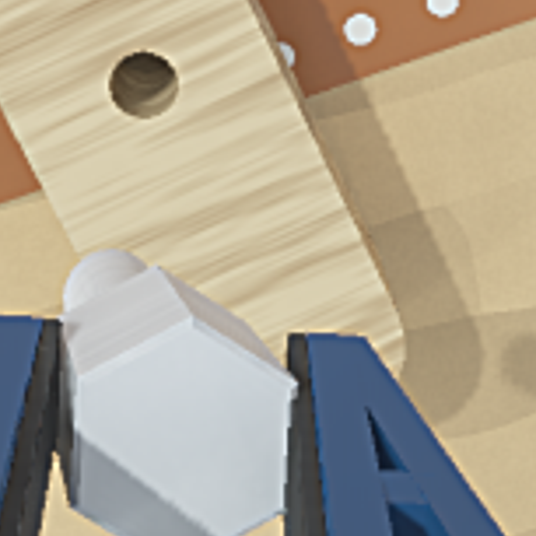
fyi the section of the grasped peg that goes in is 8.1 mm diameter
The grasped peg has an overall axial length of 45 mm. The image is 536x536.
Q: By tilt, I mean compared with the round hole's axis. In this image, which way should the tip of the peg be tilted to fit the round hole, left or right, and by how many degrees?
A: Right, 7 degrees
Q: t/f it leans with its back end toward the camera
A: true
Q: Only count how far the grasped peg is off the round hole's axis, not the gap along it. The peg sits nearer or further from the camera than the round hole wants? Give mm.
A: Further, 0.9 mm.
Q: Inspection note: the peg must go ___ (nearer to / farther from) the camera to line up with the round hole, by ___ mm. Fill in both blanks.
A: Nearer to, 0.9 mm
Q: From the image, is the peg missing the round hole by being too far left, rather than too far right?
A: Yes
